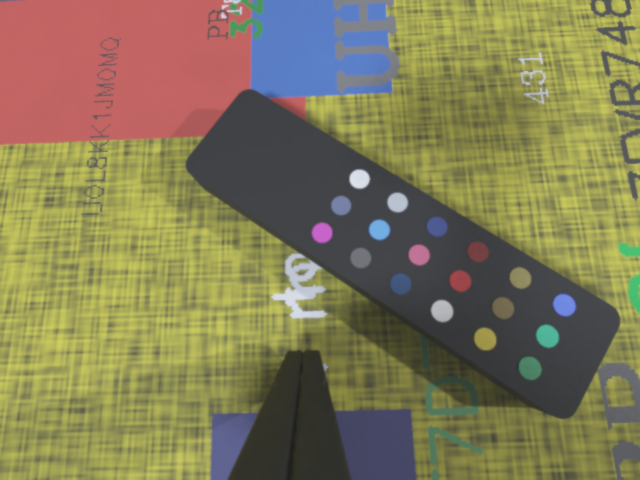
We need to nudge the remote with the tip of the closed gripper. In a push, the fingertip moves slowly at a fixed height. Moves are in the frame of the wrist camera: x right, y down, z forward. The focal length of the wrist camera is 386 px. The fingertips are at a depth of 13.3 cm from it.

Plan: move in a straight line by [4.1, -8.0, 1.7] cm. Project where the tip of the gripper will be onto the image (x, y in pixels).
[410, 144]

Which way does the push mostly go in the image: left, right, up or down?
up

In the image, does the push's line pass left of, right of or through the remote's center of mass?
Left of it

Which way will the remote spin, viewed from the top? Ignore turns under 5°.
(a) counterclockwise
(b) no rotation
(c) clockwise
c
